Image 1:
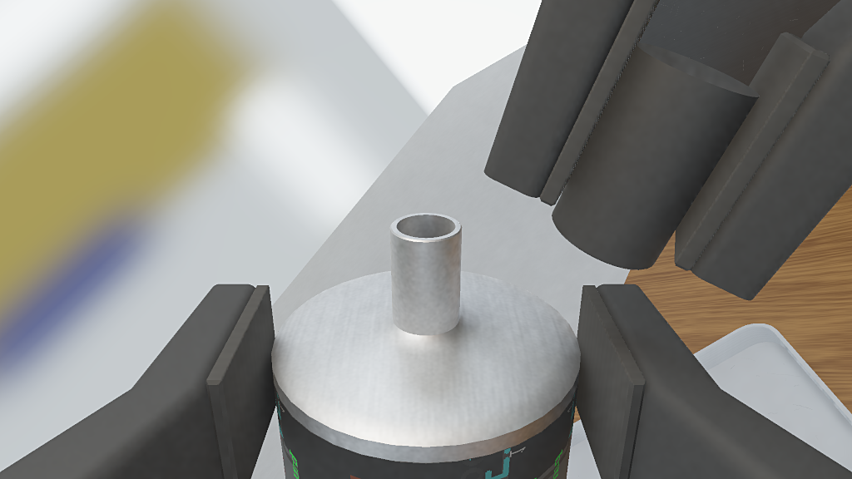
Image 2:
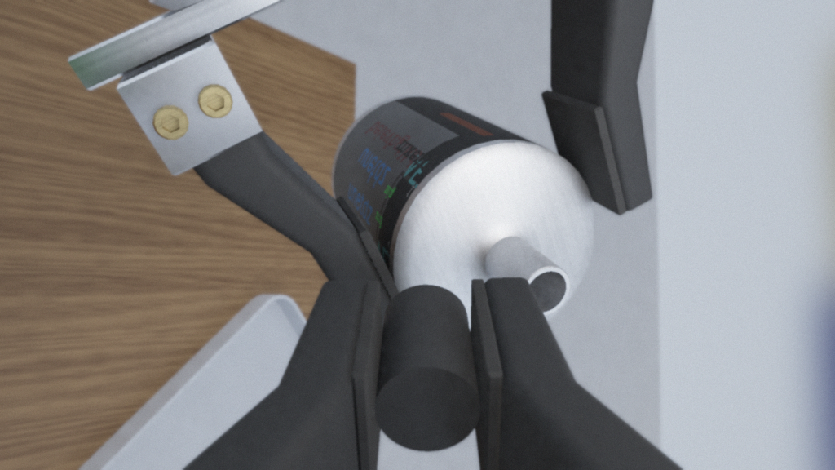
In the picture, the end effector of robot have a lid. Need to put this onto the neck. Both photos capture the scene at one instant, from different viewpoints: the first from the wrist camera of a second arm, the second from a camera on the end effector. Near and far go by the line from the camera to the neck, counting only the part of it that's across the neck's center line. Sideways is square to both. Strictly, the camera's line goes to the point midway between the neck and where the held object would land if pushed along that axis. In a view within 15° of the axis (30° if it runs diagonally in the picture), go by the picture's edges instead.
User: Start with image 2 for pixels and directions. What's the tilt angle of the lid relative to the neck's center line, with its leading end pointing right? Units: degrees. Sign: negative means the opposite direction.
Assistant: 16

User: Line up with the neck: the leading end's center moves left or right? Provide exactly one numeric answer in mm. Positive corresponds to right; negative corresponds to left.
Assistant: 22
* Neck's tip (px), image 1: x=425, y=225
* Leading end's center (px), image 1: x=602, y=237
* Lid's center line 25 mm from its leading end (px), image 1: x=689, y=82
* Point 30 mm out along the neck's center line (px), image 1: x=425, y=40
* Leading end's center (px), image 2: x=426, y=320
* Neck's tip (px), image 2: x=546, y=292
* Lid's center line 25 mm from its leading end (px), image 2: x=427, y=403
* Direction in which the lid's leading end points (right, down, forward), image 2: [0.00, -0.40, 0.92]
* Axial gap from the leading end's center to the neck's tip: 3 mm
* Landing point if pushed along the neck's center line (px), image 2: x=421, y=314
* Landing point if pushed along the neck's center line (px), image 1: x=600, y=254

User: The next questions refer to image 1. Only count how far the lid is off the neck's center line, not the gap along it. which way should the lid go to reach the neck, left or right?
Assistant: left

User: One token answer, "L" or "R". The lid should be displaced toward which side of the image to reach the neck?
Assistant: L
